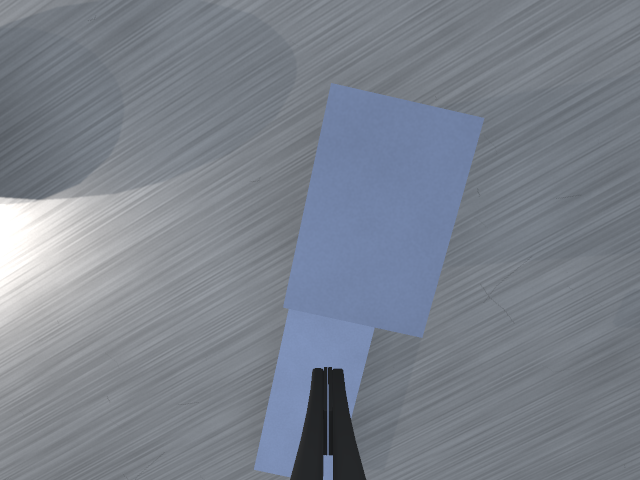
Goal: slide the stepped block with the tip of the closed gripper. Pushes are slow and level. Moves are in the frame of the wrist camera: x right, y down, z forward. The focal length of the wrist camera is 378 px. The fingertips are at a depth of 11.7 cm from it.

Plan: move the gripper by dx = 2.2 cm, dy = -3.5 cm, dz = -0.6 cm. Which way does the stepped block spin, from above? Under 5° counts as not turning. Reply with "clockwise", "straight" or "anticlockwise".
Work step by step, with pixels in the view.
The push goes from [327, 387] to [404, 274].
In the view, it goes mostly up.
The center of mass is at [352, 251]. Projected to the push's height, it's at [357, 266].
The push's line passes right of the center of mass.
Pushing up, right of the center of mass, turns it counterclockwise.
Answer: anticlockwise
